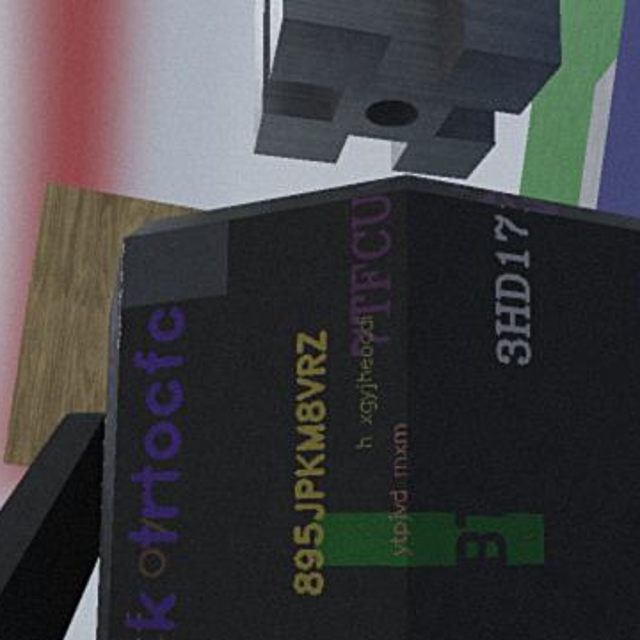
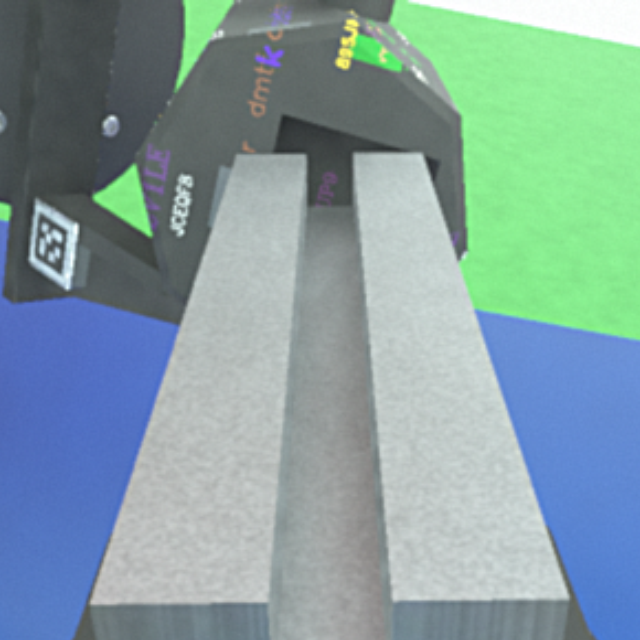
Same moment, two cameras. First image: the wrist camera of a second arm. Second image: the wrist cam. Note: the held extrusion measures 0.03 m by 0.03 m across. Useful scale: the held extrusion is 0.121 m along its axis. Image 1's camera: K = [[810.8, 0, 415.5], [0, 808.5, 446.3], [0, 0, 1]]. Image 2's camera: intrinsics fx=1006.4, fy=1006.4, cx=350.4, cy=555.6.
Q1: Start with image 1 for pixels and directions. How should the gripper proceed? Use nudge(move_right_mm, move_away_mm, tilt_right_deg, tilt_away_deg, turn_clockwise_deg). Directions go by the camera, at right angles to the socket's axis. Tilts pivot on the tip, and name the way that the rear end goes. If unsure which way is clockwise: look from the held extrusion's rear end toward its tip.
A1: nudge(1.7, 2.6, 0, 0, 16)
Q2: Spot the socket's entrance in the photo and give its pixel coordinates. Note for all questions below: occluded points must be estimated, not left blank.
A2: (405, 312)
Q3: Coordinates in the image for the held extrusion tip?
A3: (391, 114)
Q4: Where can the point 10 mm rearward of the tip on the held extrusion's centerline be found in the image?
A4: (391, 35)
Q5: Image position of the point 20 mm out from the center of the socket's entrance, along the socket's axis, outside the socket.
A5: (405, 154)
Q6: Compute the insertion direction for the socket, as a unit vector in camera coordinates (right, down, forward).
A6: [0.00, 0.99, -0.11]
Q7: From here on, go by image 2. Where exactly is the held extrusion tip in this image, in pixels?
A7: (330, 246)
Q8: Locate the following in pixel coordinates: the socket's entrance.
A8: (340, 218)
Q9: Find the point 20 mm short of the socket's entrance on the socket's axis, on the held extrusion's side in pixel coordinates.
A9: (342, 252)
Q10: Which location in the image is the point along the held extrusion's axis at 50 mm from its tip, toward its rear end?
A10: (331, 364)
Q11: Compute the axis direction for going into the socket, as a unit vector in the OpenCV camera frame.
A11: [-0.02, -0.57, 0.82]
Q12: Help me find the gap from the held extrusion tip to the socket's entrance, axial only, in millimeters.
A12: 24 mm
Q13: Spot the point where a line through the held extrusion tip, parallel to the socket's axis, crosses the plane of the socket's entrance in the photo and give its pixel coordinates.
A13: (329, 206)
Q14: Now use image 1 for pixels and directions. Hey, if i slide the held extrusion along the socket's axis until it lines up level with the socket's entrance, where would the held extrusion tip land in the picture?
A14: (391, 306)
